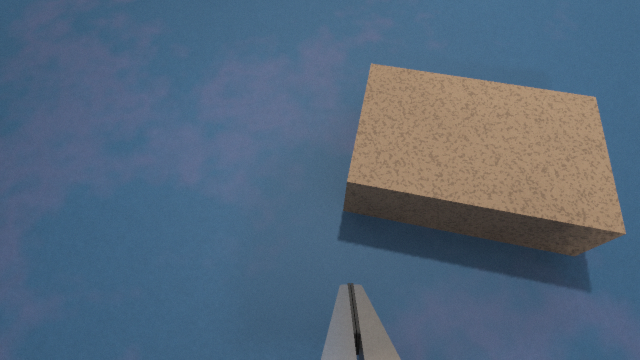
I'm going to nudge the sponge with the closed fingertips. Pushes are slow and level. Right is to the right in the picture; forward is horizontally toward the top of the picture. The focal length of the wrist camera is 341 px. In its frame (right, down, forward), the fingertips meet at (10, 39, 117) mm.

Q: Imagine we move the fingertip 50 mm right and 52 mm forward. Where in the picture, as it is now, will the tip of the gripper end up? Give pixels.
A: (465, 162)

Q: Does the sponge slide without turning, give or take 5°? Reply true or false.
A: true

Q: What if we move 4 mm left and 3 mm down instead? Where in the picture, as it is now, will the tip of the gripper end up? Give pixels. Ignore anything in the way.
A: (337, 294)

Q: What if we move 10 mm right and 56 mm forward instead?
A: (367, 155)

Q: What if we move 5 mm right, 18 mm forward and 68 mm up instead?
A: (395, 128)
